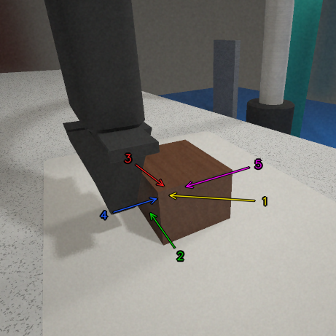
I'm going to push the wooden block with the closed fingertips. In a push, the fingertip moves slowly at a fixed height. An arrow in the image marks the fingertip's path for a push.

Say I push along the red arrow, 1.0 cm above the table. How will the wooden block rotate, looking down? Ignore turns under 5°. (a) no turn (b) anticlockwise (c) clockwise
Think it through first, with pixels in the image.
The push goes from (135, 164) to (163, 185).
In the image, it goes mostly right.
The center of mass is at (176, 184). Projected to the push's height, it's at (176, 196).
The push's line passes through the center of mass.
Pushing right, through the center of mass, slides it with almost no turn.
Answer: a
